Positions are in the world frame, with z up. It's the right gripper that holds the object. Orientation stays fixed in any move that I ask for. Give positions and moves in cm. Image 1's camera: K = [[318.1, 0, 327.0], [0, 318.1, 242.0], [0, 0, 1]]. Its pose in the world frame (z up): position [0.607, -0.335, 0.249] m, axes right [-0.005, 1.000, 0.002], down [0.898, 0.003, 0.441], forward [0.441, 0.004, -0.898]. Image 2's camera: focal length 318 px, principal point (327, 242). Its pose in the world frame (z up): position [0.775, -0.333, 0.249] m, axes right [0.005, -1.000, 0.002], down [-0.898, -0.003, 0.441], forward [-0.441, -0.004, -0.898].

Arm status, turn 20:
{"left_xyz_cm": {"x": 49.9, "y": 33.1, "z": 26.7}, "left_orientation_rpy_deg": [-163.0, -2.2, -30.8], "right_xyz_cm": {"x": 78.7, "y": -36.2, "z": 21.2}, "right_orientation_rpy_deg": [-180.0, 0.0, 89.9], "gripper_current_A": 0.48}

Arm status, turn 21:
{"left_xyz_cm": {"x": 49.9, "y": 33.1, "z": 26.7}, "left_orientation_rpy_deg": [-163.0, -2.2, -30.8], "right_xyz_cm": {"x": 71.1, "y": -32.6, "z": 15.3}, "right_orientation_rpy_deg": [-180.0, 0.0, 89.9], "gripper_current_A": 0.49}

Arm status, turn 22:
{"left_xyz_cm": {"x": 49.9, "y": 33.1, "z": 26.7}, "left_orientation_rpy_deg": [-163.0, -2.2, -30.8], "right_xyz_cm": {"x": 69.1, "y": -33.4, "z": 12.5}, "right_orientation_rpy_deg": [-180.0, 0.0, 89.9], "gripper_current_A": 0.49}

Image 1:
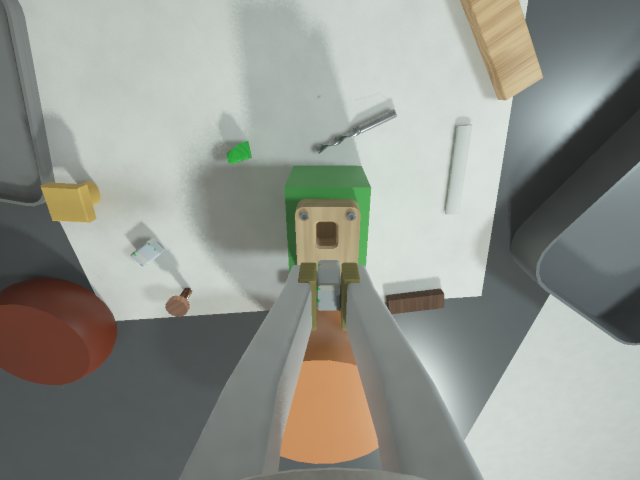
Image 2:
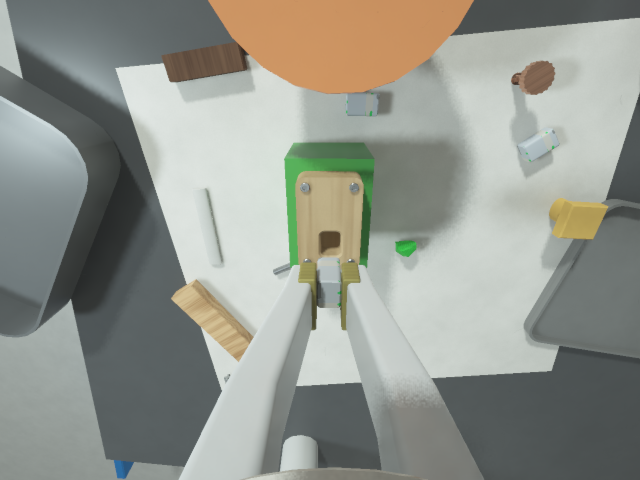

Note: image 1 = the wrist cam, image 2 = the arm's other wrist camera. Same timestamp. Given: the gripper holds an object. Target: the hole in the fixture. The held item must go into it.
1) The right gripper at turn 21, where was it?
{"x": 71.1, "y": -32.6, "z": 15.3}
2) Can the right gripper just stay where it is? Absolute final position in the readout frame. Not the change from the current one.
{"x": 69.1, "y": -33.4, "z": 12.5}
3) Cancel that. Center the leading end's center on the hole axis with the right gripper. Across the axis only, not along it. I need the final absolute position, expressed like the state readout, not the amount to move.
{"x": 68.7, "y": -33.5, "z": 12.5}
